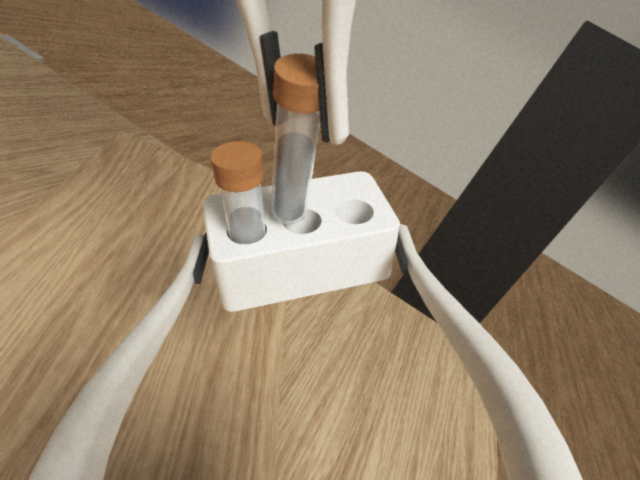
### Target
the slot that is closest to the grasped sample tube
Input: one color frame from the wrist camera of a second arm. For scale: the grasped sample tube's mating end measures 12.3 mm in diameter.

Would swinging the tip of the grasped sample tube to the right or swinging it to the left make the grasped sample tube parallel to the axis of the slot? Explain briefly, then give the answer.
Tip at [288, 212]
50 mm back along its center line: [302, 82]
If it were straight, that would be at [281, 69]
The difference has a component of 20.8 px to the right
At about 3.79 px/mm, that's 20.8 / 3.79 = 5.5 mm
Its rear end leans asin(5.5 / 50) = 6° that way, so its tip points to the left
Final answer: right

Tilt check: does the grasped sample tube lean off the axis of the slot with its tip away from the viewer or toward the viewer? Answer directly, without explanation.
away
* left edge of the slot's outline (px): [282, 221]
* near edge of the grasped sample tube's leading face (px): [288, 224]
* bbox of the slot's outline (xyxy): [282, 208, 321, 234]
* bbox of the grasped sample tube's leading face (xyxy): [272, 200, 304, 224]
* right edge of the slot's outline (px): [321, 220]
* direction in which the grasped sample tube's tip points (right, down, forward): [-0.13, 0.63, 0.77]
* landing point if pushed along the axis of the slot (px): [288, 218]
